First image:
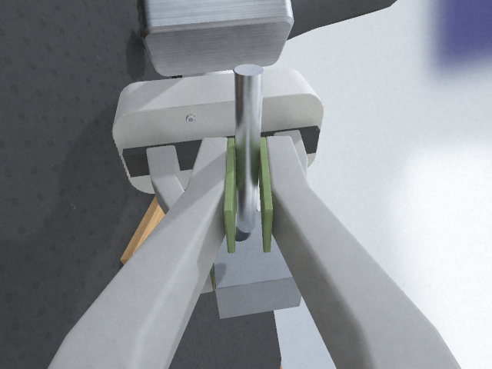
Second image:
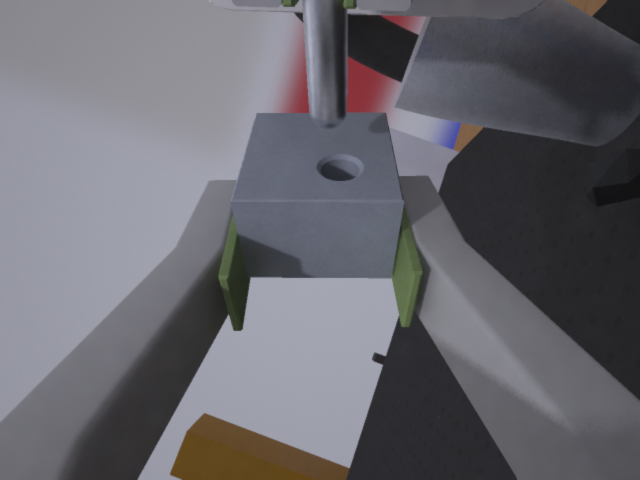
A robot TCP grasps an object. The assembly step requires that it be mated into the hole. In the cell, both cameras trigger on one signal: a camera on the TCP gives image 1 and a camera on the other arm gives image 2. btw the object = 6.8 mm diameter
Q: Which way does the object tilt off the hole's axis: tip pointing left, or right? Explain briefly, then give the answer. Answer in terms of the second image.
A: Tip at (328, 126)
10 mm back along its center line: (326, 71)
If it were straight, that would be at (328, 72)
The difference has a component of 1.6 px left
At about 5.98 px/mm, that's 1.6 / 5.98 = 0.3 mm
Its back end leans asin(0.3 / 10) = 2° that way, so its tip points right
Final answer: Right
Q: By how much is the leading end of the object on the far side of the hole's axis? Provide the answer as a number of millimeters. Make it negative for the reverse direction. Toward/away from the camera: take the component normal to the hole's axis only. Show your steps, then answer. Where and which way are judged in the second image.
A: The second image: tip at (328, 126), hole at (340, 166)
The first image: tip at (246, 228), hole at (239, 232)
Let g be the gap along the axis, d the offset away from the second image's camera, and s the offset to the right in the second image
s ≈ -2.2 mm
In the second image it looks 7.3 mm out along the axis: 0.83 g + 0.56 d + 0.01 s = 7.3
In the first image it looks 1.1 mm out along the axis: 0.64 g - 0.76 d - 0.07 s = 1.1
Solving: g = 6.2 mm, d = 3.9 mm
Final answer: 3.9
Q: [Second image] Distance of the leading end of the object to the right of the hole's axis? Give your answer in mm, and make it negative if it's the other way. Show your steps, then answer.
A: Tip at (328, 126), hole at (340, 166)
Gap along the axis ≈ 6.1 mm
Pushed straight in, it lands at (328, 155)
Its miss has a component of 11.6 px left
Scale that way ≈ 5.21 px/mm
Offset = 11.6 / 5.21 = 2.2 mm
Final answer: -2.2
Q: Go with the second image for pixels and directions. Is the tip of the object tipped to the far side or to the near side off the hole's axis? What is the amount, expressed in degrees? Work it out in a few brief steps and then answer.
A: If it were straight, the object would be seen about 61° from end-on
It's seen about 63° from end-on
Its back end leans 63 - 61 = 2° to the far side, so its tip points to the near side
Final answer: Near side, 2°
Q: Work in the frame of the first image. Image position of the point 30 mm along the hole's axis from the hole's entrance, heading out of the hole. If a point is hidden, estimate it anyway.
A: (236, 170)
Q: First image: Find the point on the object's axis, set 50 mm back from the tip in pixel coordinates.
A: (248, 97)
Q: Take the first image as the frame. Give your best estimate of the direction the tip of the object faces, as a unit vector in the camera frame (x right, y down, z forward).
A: [-0.01, 0.74, 0.67]
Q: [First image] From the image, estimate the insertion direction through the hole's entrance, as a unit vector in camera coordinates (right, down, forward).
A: [0.02, 0.75, 0.66]
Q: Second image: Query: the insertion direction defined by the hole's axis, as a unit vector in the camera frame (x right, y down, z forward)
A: [0.02, 0.71, 0.70]
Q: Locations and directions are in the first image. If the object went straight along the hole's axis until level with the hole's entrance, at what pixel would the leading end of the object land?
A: (246, 239)
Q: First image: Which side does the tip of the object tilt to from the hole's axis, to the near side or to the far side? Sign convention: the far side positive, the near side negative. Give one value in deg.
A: 1
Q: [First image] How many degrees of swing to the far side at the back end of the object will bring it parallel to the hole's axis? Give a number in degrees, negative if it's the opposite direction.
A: 1
